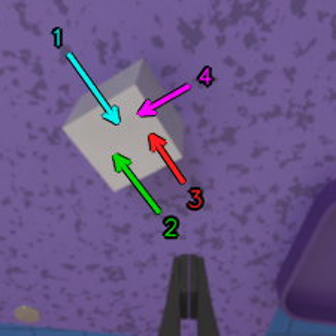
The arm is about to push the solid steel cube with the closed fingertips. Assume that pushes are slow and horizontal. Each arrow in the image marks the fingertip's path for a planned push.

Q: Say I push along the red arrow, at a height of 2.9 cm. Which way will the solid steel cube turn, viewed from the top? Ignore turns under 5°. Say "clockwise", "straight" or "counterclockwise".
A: counterclockwise

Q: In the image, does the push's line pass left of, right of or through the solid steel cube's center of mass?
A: Right of it

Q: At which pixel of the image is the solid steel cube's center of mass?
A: [128, 125]

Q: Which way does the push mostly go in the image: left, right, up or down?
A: up

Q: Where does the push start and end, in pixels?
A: From [182, 181] to [151, 136]
